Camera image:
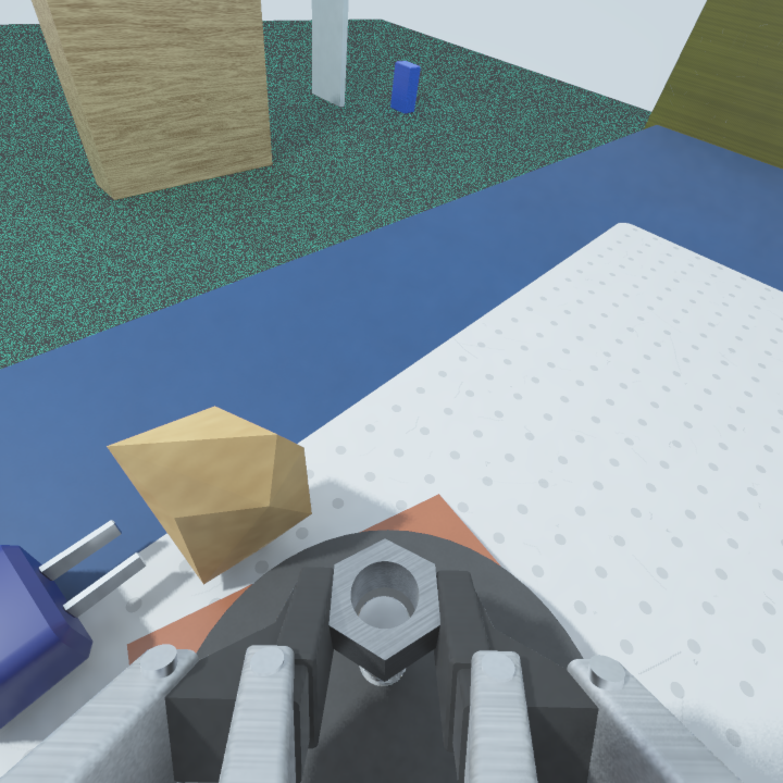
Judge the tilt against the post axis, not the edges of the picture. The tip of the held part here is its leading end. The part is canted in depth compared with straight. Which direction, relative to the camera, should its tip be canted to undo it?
Toward the camera
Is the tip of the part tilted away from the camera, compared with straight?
Yes
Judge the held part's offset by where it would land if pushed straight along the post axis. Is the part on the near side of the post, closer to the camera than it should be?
Yes
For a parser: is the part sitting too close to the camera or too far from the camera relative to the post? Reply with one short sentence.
It is too close to the camera.
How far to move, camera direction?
3.1 mm away from the camera.
